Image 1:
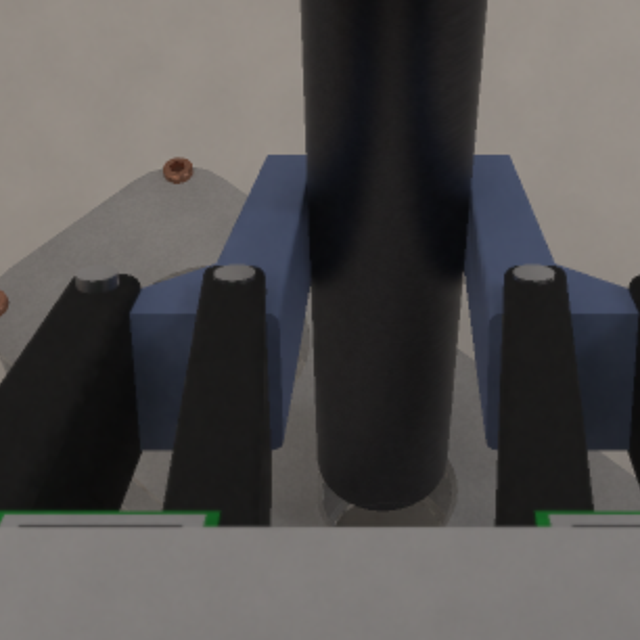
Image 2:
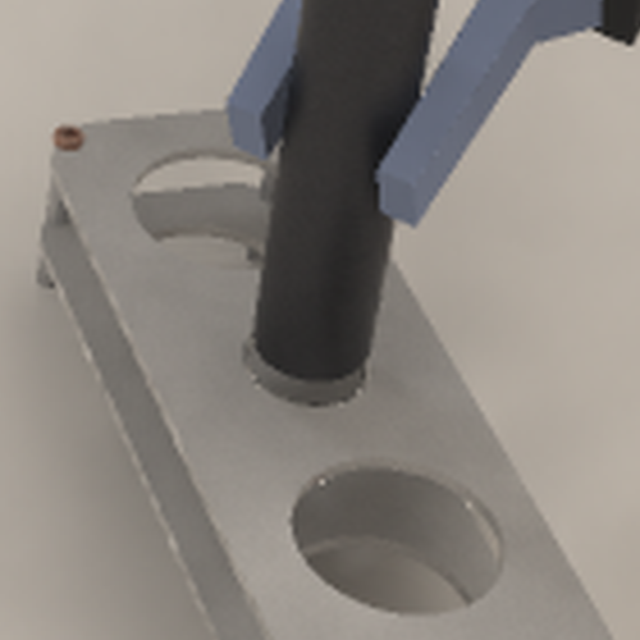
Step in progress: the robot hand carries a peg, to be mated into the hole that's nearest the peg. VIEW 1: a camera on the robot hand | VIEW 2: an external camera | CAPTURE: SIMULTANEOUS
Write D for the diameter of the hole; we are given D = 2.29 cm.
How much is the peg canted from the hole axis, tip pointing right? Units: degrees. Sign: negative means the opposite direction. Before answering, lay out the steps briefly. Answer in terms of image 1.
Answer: Tip at [382, 453]
50 mm back along its center line: [387, 257]
If it were straight, that would be at [378, 275]
The difference has a component of 8.8 px right
At about 6.89 px/mm, that's 8.8 / 6.89 = 1.3 mm
Its rear end leans asin(1.3 / 50) = 1° that way, so its tip points left
Answer: -1
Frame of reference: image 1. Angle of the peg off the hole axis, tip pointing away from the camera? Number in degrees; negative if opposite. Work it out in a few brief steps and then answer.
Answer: Tip at [382, 453]
50 mm back along its center line: [387, 257]
If it were straight, that would be at [378, 275]
The difference has a component of 19.2 px away from the camera
At about 5.4 px/mm, that's 19.2 / 5.4 = 3.6 mm
Its rear end leans asin(3.6 / 50) = 4° that way, so its tip points toward the camera
Answer: -4
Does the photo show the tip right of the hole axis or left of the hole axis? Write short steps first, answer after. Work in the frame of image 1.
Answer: Tip at [382, 453], hole at [386, 488]
Gap along the axis ≈ 7.8 mm
Pushed straight in, it lands at [382, 476]
Its miss has a component of 3.7 px left
Scale that way ≈ 5.63 px/mm
Offset = 3.7 / 5.63 = 0.7 mm
Answer: left
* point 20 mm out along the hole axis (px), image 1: [385, 428]
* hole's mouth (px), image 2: [307, 360]
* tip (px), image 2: [311, 339]
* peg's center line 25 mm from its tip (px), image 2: [328, 242]
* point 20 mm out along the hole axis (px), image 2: [325, 282]
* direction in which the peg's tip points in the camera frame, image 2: [-0.03, 0.70, 0.71]
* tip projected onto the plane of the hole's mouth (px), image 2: [304, 369]
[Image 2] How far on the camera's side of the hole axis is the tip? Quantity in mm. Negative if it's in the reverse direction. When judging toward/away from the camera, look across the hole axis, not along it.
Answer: 2.5
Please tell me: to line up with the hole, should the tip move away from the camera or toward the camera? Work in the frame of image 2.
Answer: away
